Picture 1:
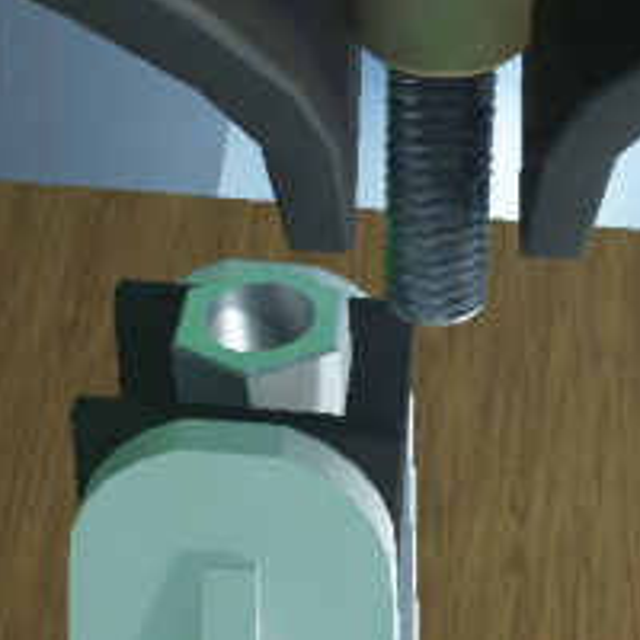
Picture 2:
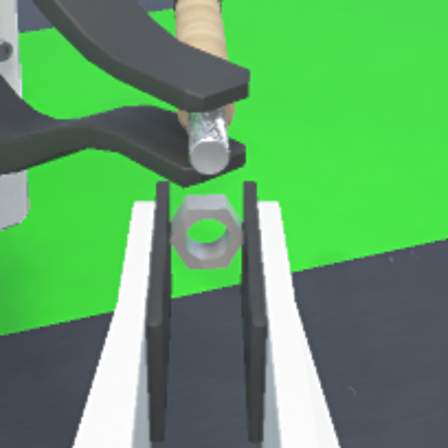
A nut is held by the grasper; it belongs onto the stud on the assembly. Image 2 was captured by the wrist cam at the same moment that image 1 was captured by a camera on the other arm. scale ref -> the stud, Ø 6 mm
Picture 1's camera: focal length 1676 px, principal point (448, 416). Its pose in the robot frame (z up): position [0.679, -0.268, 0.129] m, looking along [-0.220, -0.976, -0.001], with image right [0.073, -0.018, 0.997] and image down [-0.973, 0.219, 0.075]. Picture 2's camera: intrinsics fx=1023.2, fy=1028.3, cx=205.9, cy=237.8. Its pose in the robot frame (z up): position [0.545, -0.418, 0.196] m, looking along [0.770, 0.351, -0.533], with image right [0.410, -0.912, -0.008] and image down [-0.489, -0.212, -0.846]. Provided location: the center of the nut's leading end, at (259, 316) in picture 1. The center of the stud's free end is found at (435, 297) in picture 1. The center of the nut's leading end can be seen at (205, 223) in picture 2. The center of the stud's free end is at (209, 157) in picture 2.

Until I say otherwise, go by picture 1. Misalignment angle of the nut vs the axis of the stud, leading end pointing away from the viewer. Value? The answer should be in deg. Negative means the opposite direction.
-2
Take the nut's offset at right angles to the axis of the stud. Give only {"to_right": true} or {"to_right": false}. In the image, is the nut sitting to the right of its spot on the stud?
{"to_right": false}
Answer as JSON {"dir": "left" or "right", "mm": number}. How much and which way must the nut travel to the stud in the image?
{"dir": "right", "mm": 10.2}
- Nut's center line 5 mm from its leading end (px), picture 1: (267, 382)
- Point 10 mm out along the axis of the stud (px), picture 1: (431, 431)
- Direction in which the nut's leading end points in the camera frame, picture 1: [-0.02, -0.76, -0.65]
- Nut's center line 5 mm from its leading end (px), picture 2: (207, 239)
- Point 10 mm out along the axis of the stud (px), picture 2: (212, 189)
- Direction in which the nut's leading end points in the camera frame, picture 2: [-0.07, -0.47, 0.88]
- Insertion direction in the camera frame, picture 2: [-0.03, -0.51, 0.86]
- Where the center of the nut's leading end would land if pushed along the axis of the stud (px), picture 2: (204, 218)
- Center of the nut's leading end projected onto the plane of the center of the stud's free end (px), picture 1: (258, 296)
